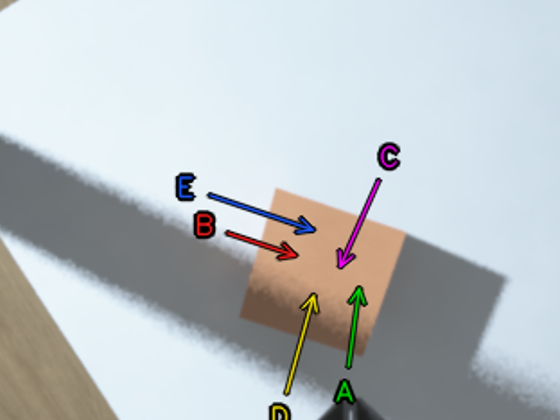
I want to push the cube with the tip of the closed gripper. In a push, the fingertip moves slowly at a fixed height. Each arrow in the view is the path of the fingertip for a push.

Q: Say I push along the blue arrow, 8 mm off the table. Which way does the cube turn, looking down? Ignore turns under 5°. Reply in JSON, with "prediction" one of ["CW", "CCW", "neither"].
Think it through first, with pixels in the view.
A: The push goes from (209, 195) to (312, 229).
In the view, it goes mostly right.
The center of mass is at (323, 268). Projected to the push's height, it's at (325, 264).
The push's line passes above the center of mass.
Pushing right, above the center of mass, turns it clockwise.
Answer: {"prediction": "CW"}
